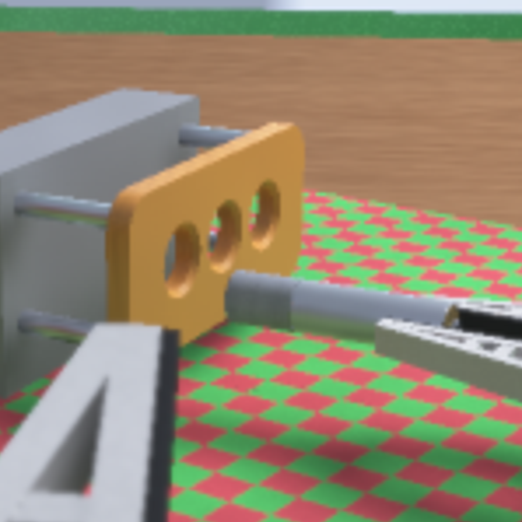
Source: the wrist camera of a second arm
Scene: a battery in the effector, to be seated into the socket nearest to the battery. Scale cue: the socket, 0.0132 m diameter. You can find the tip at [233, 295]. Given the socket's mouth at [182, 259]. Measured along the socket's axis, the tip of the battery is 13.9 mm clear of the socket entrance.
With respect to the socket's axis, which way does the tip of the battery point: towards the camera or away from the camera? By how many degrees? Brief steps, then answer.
If it were straight, the battery would be seen about 65° from end-on
It's seen about 68° from end-on
Its tail end leans 68 - 65 = 3° away from the camera, so its tip points towards the camera
Final answer: Towards, 3°
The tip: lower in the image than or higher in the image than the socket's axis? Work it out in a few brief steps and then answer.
Tip at [233, 295], socket at [182, 259]
Gap along the axis ≈ 13.9 mm
Pushed straight in, it lands at [171, 285]
Its miss has a component of 26.8 px down in the image
Scale that way ≈ 4.95 px/mm
Offset = 26.8 / 4.95 = 5.4 mm
Final answer: Lower
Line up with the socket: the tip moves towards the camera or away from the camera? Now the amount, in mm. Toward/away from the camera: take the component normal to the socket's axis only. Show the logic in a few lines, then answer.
Tip at [233, 295], socket at [182, 259]
Gap along the axis ≈ 13.9 mm
Pushed straight in, it lands at [171, 285]
Its miss has a component of 6.2 px towards the camera
Scale that way ≈ 2.26 px/mm
Offset = 6.2 / 2.26 = 2.7 mm
Final answer: Away, 2.7 mm
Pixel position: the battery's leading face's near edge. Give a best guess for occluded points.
[223, 294]
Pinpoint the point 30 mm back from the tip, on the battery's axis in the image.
[378, 318]
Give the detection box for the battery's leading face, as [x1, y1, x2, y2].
[223, 270, 243, 321]
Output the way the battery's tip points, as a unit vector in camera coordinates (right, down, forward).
[-0.88, -0.16, 0.45]
